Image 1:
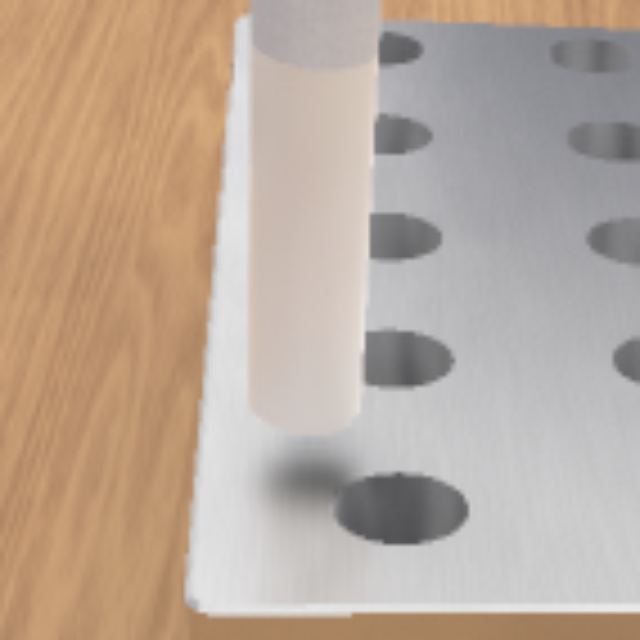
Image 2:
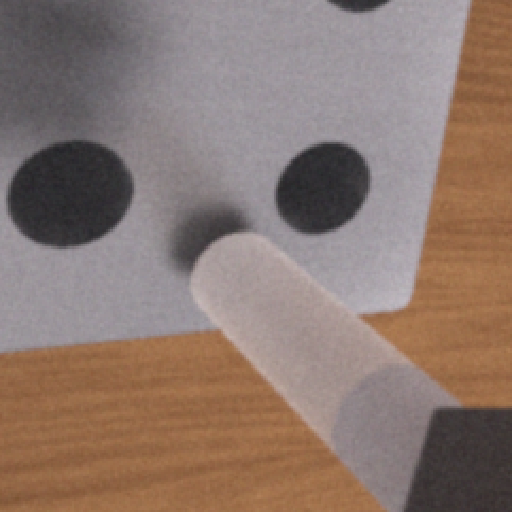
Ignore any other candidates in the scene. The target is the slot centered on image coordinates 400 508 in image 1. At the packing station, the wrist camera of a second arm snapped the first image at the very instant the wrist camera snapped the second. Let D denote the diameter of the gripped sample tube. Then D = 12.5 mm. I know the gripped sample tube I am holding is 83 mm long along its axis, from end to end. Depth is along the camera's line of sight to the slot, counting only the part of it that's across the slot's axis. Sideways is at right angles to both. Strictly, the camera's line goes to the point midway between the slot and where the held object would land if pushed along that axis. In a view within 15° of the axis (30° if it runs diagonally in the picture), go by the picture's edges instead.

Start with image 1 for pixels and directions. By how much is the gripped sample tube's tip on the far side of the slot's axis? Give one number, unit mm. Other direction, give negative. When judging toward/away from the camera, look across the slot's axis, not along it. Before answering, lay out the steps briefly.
Image 1: tip at (304, 408), slot at (400, 508)
Image 2: tip at (233, 272), slot at (324, 188)
Let g be the gap along the axis, d the offset away from image 1's camera, and s the offset to the right in image 1
s ≈ -10.2 mm
In image 1 it looks 10.7 mm out along the axis: 0.85 g + 0.52 d + 0.01 s = 10.7
In image 2 it looks -0.7 mm out along the axis: 0.55 g - 0.64 d - 0.54 s = -0.7
Solving: g = 4.4 mm, d = 13.5 mm
Final answer: 13.5

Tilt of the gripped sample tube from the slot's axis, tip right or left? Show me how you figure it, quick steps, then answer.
Tip at (304, 408)
30 mm back along its center line: (311, 153)
If it were straight, that would be at (294, 146)
The difference has a component of 17.0 px right
At about 9.96 px/mm, that's 17.0 / 9.96 = 1.7 mm
Its back end leans asin(1.7 / 30) = 3° that way, so its tip points left
Final answer: left

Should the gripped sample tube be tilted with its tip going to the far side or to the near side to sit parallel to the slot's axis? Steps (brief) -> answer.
If it were straight, the gripped sample tube would be seen about 61° from end-on
It's seen about 58° from end-on
Its back end leans 61 - 58 = 3° to the near side, so its tip points to the far side
Final answer: near side

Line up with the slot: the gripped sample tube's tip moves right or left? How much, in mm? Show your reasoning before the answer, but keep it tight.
Tip at (304, 408), slot at (400, 508)
Gap along the axis ≈ 4.4 mm
Pushed straight in, it lands at (305, 444)
Its miss has a component of 93.9 px left
Scale that way ≈ 9.17 px/mm
Offset = 93.9 / 9.17 = 10.2 mm
Final answer: 10.2 mm right
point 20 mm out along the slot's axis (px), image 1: (400, 339)
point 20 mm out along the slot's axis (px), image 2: (384, 245)
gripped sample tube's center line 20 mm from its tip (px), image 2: (297, 333)
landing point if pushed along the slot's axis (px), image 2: (222, 258)

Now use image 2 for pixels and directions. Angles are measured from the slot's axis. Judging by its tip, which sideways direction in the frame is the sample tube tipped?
Left

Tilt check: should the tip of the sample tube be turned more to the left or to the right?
right
